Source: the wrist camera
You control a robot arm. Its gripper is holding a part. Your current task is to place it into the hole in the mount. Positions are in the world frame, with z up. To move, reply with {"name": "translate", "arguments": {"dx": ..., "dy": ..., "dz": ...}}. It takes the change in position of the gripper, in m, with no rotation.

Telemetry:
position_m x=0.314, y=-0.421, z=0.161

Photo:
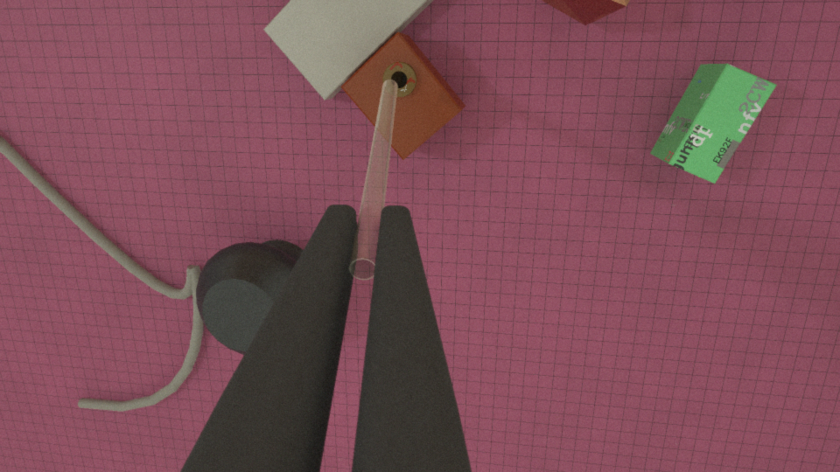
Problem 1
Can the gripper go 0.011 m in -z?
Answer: {"name": "translate", "arguments": {"dx": 0.000, "dy": 0.000, "dz": -0.011}}
